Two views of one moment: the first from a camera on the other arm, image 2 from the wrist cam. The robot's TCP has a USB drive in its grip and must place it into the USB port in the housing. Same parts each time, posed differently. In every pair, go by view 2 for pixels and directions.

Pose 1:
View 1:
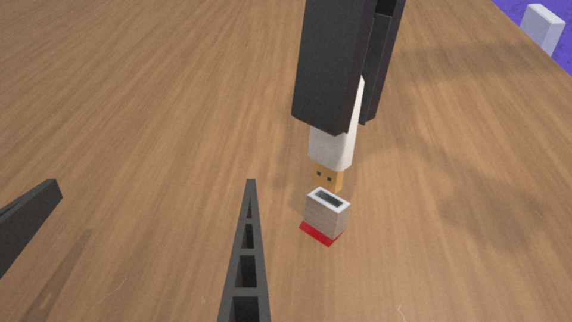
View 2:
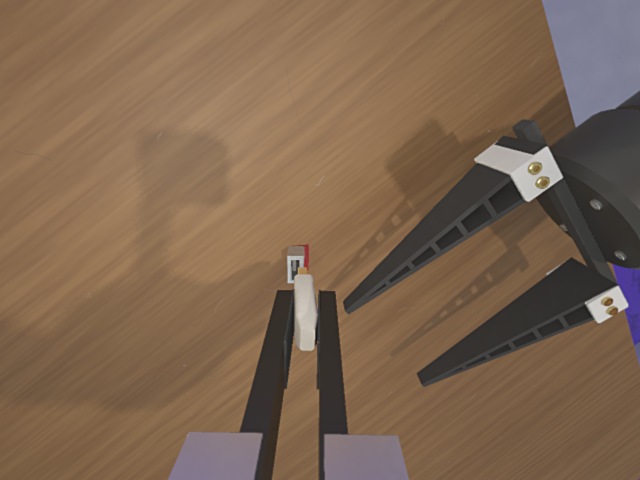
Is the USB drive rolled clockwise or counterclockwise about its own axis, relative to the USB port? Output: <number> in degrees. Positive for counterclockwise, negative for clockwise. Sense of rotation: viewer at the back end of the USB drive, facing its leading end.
-2
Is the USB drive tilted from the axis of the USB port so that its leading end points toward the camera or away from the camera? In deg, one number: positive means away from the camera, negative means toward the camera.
-1
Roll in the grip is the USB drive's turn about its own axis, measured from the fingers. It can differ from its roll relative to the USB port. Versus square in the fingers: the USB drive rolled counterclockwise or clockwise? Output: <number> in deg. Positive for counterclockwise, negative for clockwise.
-2
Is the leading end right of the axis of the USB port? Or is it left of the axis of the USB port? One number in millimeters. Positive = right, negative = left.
3.7
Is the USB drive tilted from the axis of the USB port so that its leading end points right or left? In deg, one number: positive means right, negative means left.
-3

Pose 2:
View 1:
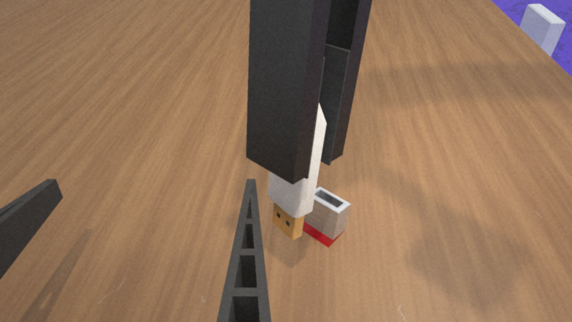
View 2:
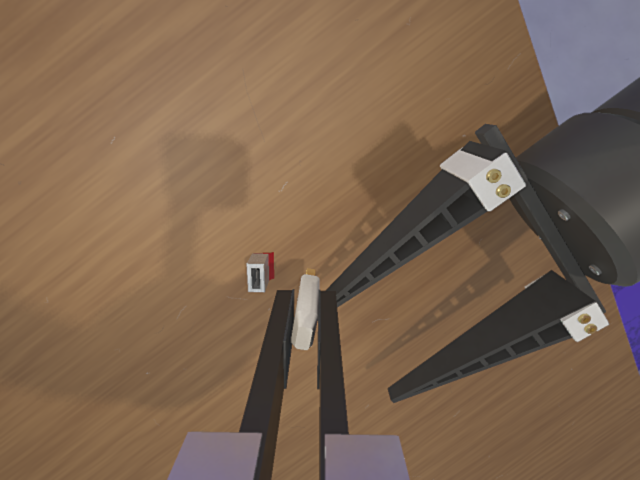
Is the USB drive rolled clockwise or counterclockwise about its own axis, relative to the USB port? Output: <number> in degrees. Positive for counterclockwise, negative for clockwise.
-9
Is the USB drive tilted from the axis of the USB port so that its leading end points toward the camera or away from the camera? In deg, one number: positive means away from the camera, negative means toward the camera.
0
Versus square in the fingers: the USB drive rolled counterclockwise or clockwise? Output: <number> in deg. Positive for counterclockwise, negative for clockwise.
-9
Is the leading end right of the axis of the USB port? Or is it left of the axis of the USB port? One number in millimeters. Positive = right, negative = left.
27.5
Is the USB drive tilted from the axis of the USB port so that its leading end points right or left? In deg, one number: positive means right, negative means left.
0

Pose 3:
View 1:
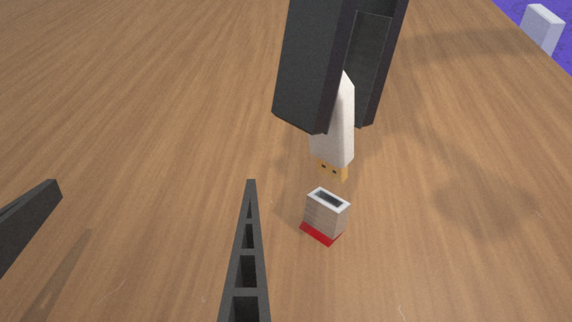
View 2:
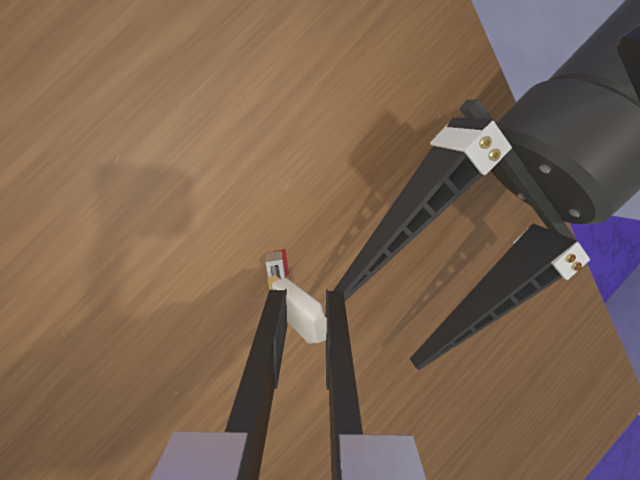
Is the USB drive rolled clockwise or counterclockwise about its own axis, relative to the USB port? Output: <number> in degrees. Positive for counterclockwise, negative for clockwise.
1
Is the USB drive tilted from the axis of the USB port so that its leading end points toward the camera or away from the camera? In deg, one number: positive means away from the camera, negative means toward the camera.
4
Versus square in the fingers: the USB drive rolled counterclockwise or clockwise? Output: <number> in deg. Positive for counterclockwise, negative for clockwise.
9
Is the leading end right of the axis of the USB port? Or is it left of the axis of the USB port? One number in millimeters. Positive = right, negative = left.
-1.8
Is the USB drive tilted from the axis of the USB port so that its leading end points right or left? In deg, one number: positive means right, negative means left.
-20
